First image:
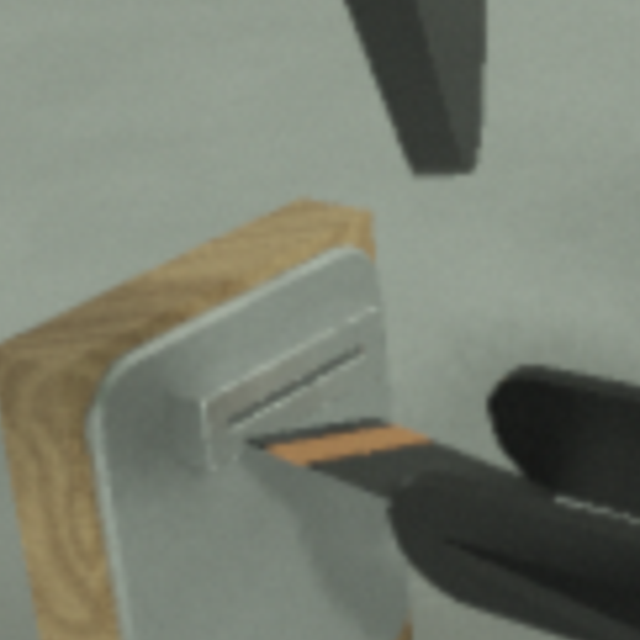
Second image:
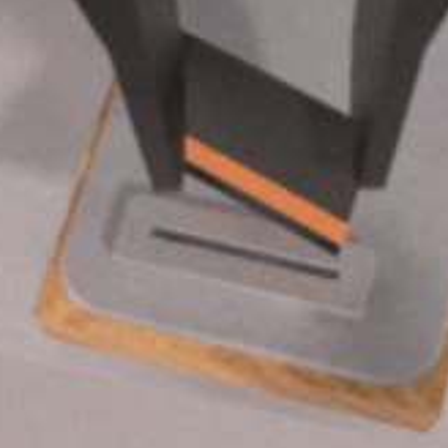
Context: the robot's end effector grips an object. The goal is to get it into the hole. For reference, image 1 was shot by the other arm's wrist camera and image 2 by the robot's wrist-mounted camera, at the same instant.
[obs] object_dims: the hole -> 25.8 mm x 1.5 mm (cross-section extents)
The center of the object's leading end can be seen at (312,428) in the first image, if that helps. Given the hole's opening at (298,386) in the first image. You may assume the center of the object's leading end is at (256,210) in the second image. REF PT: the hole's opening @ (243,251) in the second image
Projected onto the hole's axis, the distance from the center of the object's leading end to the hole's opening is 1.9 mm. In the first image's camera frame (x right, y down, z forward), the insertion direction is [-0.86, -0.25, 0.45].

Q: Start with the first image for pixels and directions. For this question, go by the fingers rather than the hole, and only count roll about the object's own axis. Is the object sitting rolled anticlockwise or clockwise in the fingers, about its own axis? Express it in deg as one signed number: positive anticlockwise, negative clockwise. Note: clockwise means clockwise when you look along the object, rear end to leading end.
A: -31
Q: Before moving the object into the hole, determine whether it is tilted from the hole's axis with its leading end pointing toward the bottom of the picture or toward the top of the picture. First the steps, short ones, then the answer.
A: Leading end at (312,428)
10 mm back along its center line: (369,452)
If it were straight, that would be at (371,444)
The difference has a component of 7.9 px toward the bottom of the picture
At about 7.98 px/mm, that's 7.9 / 7.98 = 1.0 mm
Its rear end leans asin(1.0 / 10) = 6° that way, so its leading end points toward the top of the picture
=> up
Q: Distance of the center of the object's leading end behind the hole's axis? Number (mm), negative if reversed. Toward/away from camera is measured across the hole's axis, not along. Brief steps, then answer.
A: The first image: leading end at (312,428), hole at (298,386)
The second image: leading end at (256,210), hole at (243,251)
Let g be the gap along the axis, d the offset away from the first image's camera, and s the offset downward in the first image
s ≈ 4.8 mm
In the first image it looks 3.1 mm out along the axis: 0.77 g + 0.64 d - 0.01 s = 3.1
In the second image it looks 2.1 mm across the axis (right is positive): -0.63 d + 0.78 s = 2.1
Solving: g = 1.9 mm, d = 2.6 mm
=> +2.6
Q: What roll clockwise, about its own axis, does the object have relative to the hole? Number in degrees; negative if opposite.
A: +16
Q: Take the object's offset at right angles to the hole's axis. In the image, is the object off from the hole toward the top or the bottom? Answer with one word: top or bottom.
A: bottom
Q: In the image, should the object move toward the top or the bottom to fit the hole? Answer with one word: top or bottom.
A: top
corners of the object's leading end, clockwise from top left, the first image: (248,437), (373,417), (372,421), (247,441)
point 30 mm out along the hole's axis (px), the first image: (485,433)
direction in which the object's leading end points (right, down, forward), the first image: [-0.83, -0.35, 0.44]
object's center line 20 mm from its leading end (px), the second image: (265,134)
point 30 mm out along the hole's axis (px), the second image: (235,156)
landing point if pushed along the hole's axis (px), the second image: (256,215)
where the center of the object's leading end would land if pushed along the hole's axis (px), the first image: (301,426)
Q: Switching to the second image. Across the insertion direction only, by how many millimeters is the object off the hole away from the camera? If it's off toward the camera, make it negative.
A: +5.1 mm
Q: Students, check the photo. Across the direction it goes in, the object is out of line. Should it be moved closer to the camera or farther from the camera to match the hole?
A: Closer
